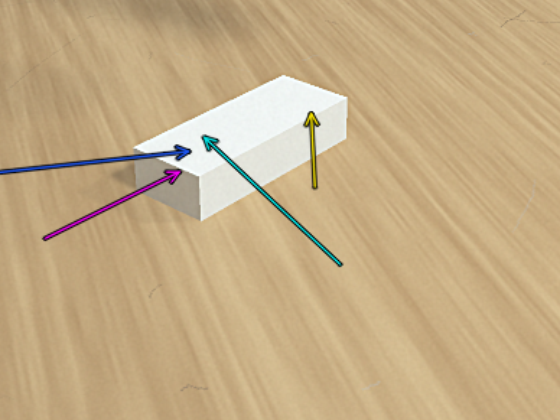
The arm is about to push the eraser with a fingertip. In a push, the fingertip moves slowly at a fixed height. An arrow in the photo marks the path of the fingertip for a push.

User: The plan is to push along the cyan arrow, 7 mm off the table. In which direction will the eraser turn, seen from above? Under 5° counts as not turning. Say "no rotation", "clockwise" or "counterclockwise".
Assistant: clockwise
